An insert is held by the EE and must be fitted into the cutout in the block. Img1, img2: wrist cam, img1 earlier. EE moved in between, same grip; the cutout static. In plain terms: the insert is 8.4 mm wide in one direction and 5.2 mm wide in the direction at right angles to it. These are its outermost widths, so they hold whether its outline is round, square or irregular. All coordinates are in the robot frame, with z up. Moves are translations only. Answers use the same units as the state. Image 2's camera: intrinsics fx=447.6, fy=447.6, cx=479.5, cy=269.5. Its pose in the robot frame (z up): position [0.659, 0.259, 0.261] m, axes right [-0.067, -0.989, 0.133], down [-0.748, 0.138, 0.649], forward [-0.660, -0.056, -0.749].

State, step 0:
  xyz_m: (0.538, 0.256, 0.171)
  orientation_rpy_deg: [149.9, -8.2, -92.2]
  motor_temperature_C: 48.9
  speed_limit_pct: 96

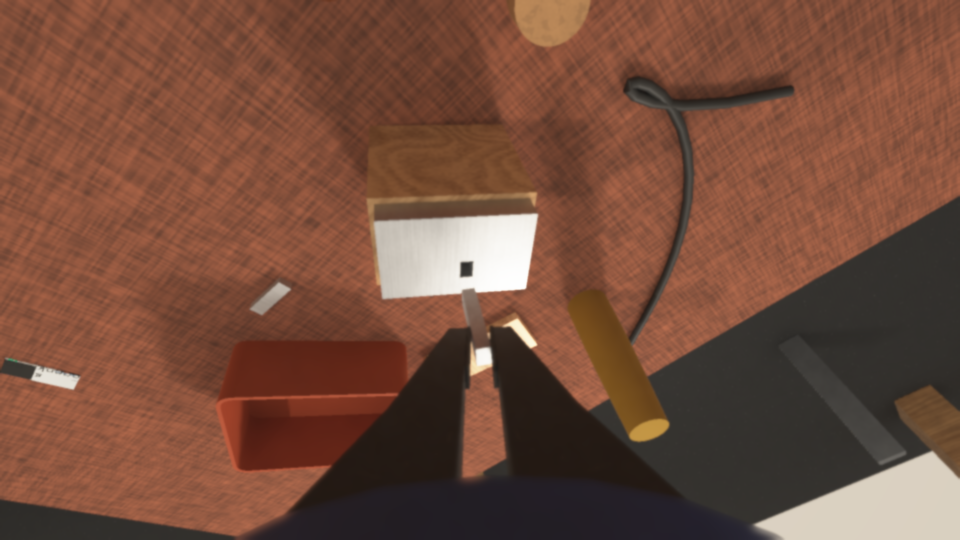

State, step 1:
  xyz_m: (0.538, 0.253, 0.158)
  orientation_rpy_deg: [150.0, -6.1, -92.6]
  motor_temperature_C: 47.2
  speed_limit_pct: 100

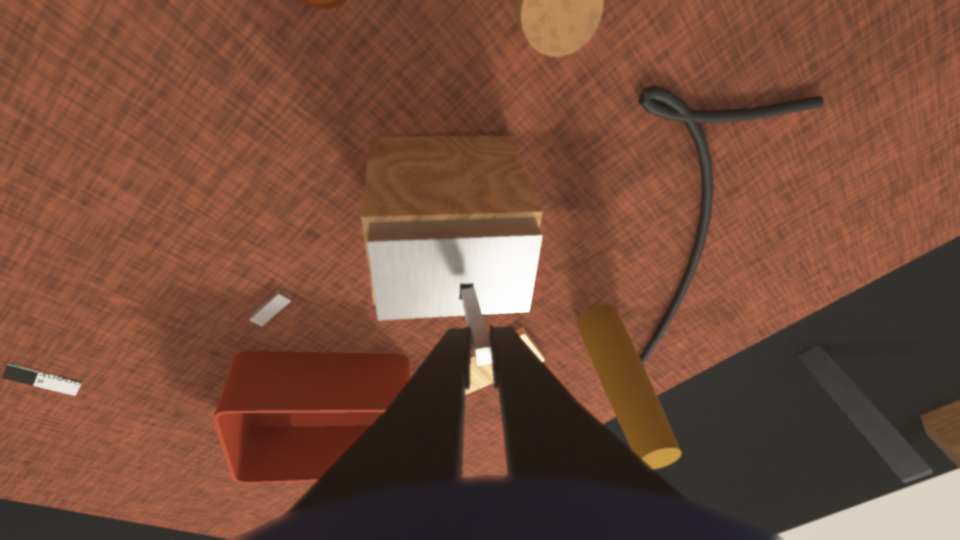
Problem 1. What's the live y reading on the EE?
0.253 m

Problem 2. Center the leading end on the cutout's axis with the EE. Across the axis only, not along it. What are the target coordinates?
(0.535, 0.253, 0.158)
